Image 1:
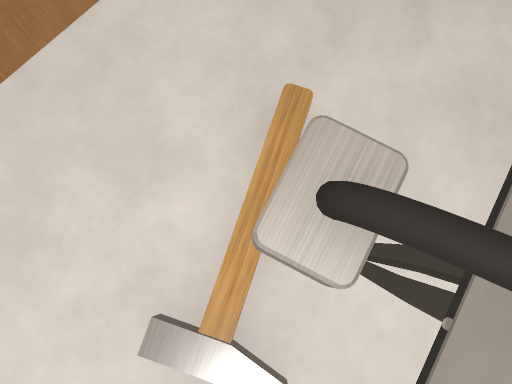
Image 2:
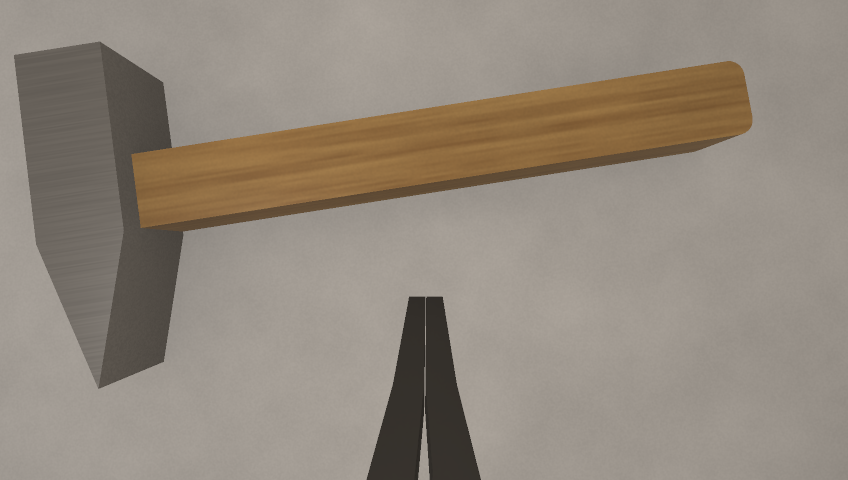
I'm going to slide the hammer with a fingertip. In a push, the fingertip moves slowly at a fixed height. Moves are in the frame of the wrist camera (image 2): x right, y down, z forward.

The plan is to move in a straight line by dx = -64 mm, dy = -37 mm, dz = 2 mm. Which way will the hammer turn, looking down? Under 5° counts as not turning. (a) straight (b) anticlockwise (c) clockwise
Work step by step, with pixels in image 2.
The push goes from (425, 309) to (207, 182).
In image 2, it goes mostly left.
The center of mass is at (149, 185). Projected to the push's height, it's at (145, 184).
The push's line passes above the center of mass.
Pushing left, above the center of mass, turns it counterclockwise.
Answer: b

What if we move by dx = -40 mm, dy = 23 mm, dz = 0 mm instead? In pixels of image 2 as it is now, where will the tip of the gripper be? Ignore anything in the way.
(287, 386)
